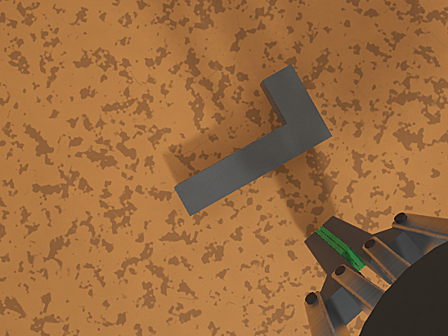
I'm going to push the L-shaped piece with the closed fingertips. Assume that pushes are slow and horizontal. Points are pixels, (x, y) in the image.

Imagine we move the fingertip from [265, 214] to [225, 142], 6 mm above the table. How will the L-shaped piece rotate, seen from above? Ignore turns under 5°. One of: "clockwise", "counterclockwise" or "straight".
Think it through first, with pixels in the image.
In the image, it goes mostly up.
The center of mass is at [260, 145].
The push's line passes left of the center of mass.
Pushing up, left of the center of mass, turns it clockwise.
Answer: clockwise
